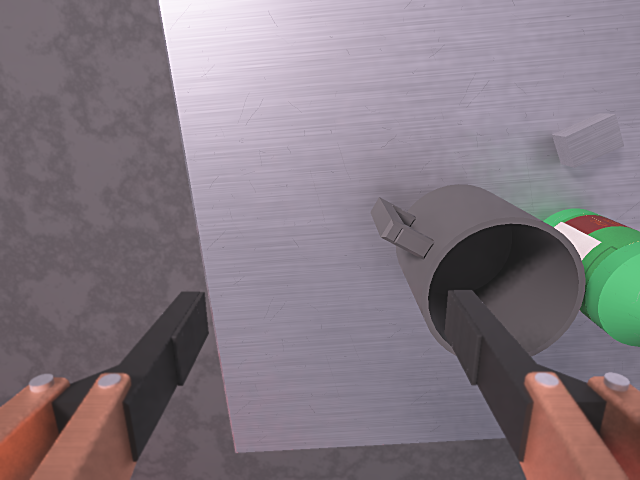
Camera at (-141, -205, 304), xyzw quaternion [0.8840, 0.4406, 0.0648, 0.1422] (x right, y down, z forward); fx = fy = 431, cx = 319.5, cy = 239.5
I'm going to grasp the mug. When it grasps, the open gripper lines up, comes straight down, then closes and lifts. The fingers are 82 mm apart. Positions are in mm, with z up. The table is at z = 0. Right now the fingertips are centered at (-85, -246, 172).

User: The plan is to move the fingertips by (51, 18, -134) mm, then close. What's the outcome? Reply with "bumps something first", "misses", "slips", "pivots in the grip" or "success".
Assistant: success

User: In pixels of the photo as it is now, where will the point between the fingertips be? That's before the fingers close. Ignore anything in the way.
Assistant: (393, 258)
